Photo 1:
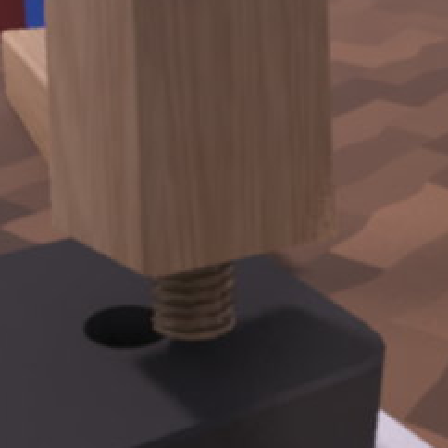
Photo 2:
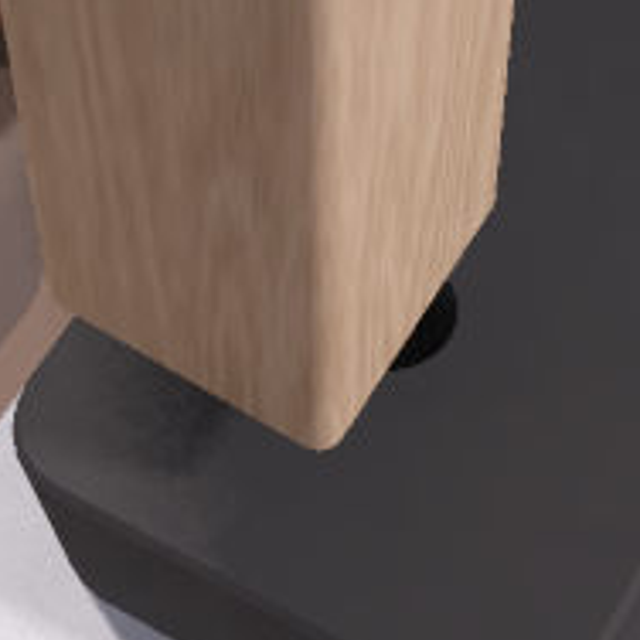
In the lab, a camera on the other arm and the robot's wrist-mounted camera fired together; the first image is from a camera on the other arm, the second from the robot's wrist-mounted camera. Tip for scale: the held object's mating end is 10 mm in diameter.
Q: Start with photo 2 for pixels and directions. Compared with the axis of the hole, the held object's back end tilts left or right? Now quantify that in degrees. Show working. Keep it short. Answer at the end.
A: Tip at (272, 307)
30 mm back along its center line: (266, 116)
If it were straight, that would be at (221, 72)
The difference has a component of 37.6 px right
At about 15.5 px/mm, that's 37.6 / 15.5 = 2.4 mm
Its back end leans asin(2.4 / 30) = 5° that way, so its tip points left
Answer: Right, 5°

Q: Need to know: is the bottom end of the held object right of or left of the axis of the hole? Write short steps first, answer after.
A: Tip at (272, 307), hole at (389, 311)
Gap along the axis ≈ 2.2 mm
Pushed straight in, it lands at (275, 321)
Its miss has a component of 113.9 px left
Scale that way ≈ 12.77 px/mm
Offset = 113.9 / 12.77 = 8.9 mm
Answer: Left

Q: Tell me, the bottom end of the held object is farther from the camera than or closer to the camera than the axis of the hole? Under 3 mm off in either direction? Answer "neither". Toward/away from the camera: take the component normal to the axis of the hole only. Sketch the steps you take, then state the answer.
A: Photo 2: tip at (272, 307), hole at (389, 311)
Photo 1: tip at (194, 325), hole at (127, 326)
Let g be the gap along the axis, d the offset away from photo 2's camera, and s the offset to the right in photo 2
s ≈ -8.9 mm
In photo 2 it looks 1.4 mm out along the axis: 0.51 g + 0.86 d + 0.05 s = 1.4
In photo 1 it looks -0.2 mm out along the axis: 0.87 g - 0.46 d + 0.19 s = -0.2
Solving: g = 2.2 mm, d = 0.9 mm
Answer: neither

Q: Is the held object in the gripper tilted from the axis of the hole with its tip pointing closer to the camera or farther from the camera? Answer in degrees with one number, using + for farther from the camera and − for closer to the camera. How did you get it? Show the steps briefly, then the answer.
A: Tip at (272, 307)
30 mm back along its center line: (266, 116)
If it were straight, that would be at (221, 72)
The difference has a component of 48.1 px closer to the camera
At about 12.32 px/mm, that's 48.1 / 12.32 = 3.9 mm
Its back end leans asin(3.9 / 30) = 7° that way, so its tip points farther from the camera
Answer: 7
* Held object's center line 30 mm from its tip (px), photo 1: (185, 68)
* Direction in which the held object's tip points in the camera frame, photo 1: [0.02, 0.93, 0.36]
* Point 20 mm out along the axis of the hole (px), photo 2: (372, 165)
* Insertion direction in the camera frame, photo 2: [0.19, 0.48, 0.86]
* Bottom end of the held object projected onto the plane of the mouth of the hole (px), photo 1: (194, 341)
